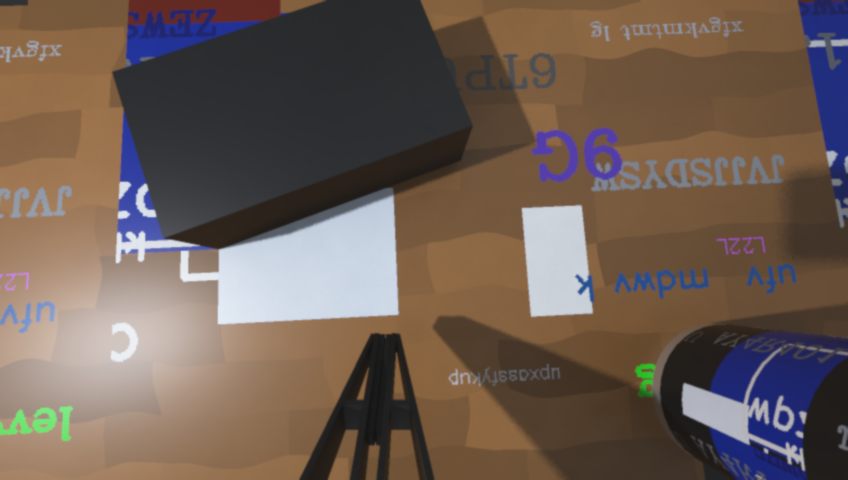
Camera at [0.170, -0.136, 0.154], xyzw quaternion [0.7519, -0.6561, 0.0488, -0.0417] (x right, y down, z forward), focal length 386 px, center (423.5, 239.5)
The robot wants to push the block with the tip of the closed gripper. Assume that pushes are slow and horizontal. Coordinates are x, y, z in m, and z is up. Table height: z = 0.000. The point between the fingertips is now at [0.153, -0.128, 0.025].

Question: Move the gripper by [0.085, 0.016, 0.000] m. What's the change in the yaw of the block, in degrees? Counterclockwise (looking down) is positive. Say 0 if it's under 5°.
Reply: 27

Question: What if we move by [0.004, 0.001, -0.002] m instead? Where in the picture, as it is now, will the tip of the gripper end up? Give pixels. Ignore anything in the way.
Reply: [386, 324]

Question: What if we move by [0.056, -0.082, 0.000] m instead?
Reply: [645, 207]
